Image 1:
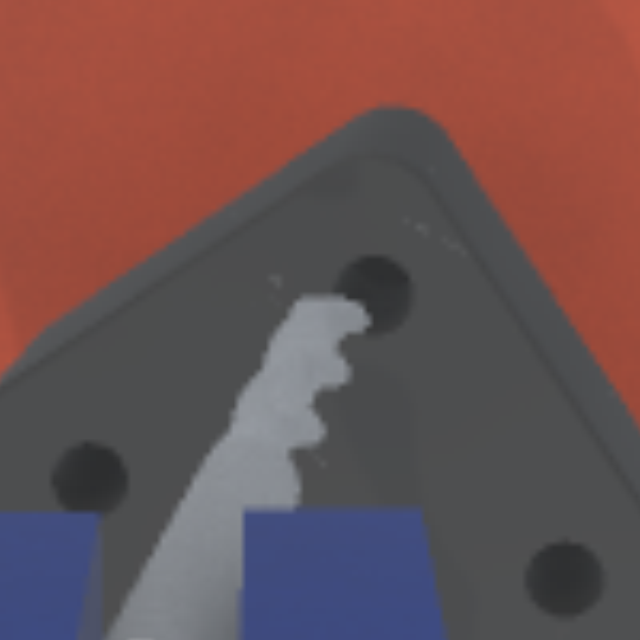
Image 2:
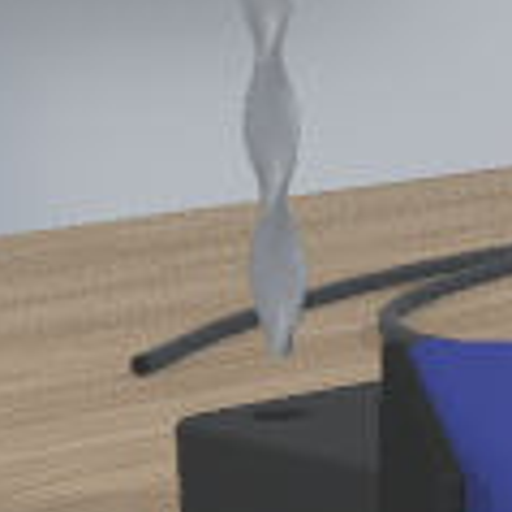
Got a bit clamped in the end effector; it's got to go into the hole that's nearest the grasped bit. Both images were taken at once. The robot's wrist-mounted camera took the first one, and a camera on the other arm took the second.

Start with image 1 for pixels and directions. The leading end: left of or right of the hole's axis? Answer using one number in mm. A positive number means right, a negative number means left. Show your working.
Leading end at (330, 315), hole at (373, 295)
Gap along the axis ≈ 6.7 mm
Pushed straight in, it lands at (337, 297)
Its miss has a component of 35.7 px left
Scale that way ≈ 12.88 px/mm
Offset = 35.7 / 12.88 = 2.8 mm
=> -2.8
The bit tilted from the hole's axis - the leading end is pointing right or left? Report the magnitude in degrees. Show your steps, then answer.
Leading end at (330, 315)
50 mm back along its center line: (233, 518)
If it were straight, that would be at (257, 500)
The difference has a component of 24.7 px left
At about 17.71 px/mm, that's 24.7 / 17.71 = 1.4 mm
Its back end leans asin(1.4 / 50) = 2° that way, so its leading end points right
=> 2° right
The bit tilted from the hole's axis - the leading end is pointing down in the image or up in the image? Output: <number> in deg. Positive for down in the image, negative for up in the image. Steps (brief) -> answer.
Leading end at (330, 315)
50 mm back along its center line: (233, 518)
If it were straight, that would be at (257, 500)
The difference has a component of 19.6 px down in the image
At about 17.09 px/mm, that's 19.6 / 17.09 = 1.1 mm
Its back end leans asin(1.1 / 50) = 1° that way, so its leading end points up in the image
=> -1
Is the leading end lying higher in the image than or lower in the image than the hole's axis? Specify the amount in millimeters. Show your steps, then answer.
Leading end at (330, 315), hole at (373, 295)
Gap along the axis ≈ 6.7 mm
Pushed straight in, it lands at (337, 297)
Its miss has a component of 2.3 px down in the image
Scale that way ≈ 12.71 px/mm
Offset = 2.3 / 12.71 = 0.2 mm
=> 0.2 mm lower
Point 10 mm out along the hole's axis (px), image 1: (364, 323)
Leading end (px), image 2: (279, 353)
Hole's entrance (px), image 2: (280, 414)
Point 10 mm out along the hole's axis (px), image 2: (274, 316)
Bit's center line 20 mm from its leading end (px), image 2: (272, 156)
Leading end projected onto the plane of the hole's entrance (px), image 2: (283, 419)
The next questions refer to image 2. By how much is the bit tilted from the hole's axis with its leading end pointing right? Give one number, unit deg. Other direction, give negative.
-1
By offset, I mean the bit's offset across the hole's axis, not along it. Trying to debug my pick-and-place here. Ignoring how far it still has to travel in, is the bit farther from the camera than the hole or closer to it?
Closer
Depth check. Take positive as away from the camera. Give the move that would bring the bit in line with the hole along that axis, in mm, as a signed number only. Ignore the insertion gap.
+2.8
